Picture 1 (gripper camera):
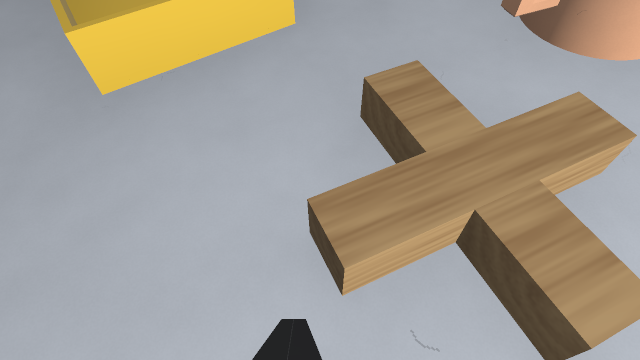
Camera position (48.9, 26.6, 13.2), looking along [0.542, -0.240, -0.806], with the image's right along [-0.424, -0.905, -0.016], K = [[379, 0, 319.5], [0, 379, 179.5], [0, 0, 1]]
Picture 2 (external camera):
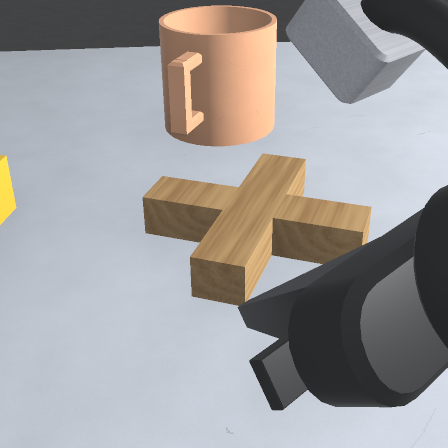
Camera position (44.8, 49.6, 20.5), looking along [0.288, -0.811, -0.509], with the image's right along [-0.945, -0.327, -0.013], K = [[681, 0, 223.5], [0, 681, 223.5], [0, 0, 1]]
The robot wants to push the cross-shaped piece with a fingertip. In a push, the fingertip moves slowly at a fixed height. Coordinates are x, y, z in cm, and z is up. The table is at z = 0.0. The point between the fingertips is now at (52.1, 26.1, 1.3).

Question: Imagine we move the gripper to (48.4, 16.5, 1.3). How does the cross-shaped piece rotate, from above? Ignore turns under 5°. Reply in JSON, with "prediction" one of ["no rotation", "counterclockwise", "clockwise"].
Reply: {"prediction": "counterclockwise"}

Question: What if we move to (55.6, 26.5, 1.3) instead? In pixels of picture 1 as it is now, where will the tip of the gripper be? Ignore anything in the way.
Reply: (247, 242)
